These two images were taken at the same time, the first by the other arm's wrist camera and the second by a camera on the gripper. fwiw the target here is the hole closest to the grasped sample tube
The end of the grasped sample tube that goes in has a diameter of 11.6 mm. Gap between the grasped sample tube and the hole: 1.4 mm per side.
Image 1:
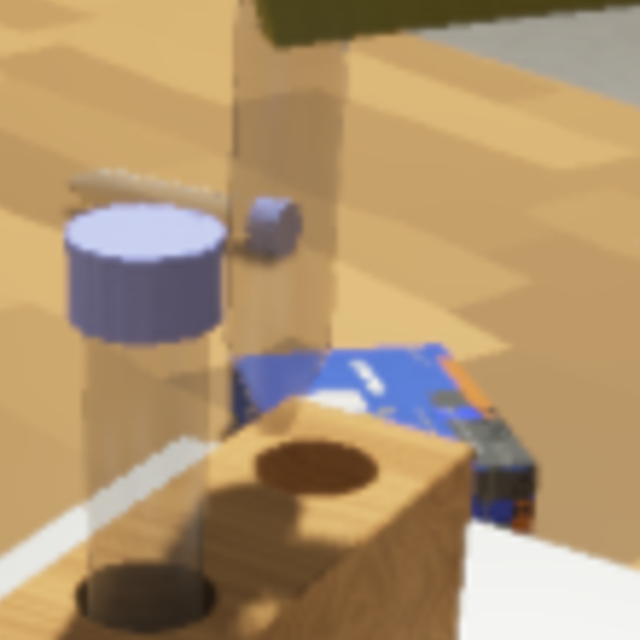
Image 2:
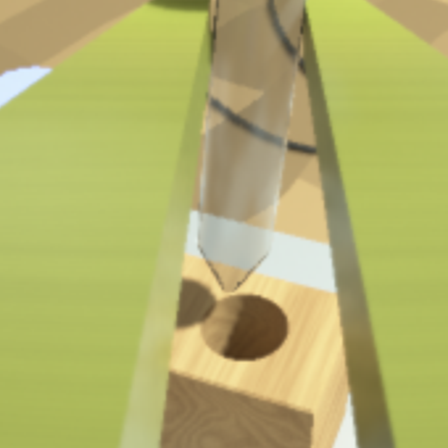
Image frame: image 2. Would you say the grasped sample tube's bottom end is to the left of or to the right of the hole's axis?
left

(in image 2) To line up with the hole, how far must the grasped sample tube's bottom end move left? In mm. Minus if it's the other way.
-2.3
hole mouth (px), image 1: (315, 467)
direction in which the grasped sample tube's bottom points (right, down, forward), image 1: [-0.04, 0.87, 0.49]
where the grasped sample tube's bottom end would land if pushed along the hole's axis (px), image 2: (230, 305)
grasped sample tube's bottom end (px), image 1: (273, 432)
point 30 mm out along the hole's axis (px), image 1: (326, 214)

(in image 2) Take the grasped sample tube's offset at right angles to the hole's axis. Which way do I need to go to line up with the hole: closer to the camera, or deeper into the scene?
Closer to the camera.
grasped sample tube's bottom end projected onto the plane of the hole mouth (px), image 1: (272, 472)
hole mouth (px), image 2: (244, 326)
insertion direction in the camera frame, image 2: [0.00, 0.84, 0.55]

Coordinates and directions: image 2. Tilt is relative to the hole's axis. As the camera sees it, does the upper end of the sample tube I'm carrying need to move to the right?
No

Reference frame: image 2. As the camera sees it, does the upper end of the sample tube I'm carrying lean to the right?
Yes
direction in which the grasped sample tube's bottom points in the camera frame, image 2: [-0.09, 0.83, 0.54]
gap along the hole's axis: 5.0 mm
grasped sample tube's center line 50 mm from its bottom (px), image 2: (258, 25)
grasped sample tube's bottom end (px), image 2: (229, 286)
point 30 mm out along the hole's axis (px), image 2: (241, 192)
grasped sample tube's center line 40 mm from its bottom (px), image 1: (290, 73)
